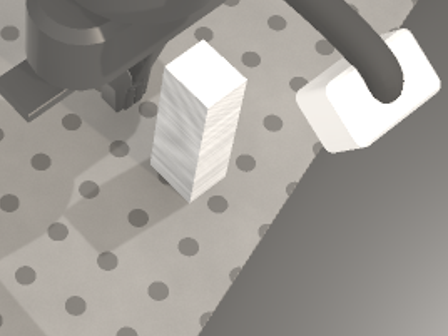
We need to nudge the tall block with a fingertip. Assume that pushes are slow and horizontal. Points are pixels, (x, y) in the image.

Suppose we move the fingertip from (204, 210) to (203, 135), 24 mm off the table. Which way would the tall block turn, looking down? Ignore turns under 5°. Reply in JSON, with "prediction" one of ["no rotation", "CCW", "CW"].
{"prediction": "CCW"}
